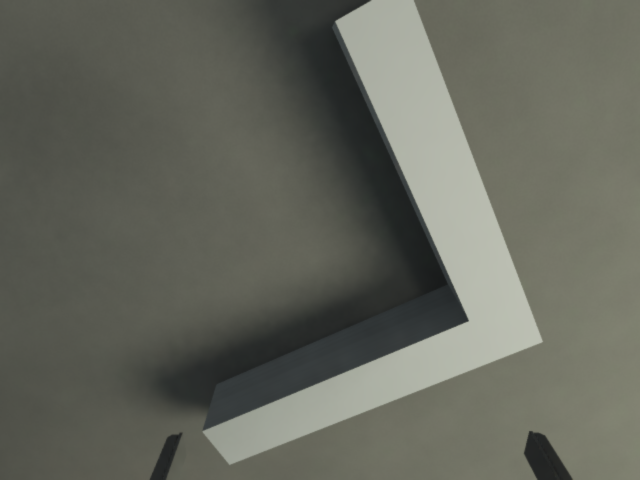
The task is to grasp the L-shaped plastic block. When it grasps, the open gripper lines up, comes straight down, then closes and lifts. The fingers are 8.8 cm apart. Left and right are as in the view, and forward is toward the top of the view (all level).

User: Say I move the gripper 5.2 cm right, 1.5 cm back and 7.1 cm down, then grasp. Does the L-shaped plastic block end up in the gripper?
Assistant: Yes.

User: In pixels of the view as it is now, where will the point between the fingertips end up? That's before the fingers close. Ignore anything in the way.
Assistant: [464, 331]

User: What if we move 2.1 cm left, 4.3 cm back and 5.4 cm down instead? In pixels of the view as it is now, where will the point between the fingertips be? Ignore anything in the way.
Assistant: [290, 414]

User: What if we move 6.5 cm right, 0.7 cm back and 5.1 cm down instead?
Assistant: [519, 344]

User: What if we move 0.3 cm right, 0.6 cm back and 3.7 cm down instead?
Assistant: [355, 367]

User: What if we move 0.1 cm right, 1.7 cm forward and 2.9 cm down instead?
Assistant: [353, 324]

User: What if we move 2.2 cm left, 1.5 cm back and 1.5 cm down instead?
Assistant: [278, 437]

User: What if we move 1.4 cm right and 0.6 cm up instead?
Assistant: [413, 463]

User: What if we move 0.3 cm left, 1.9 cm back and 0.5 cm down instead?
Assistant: [342, 476]
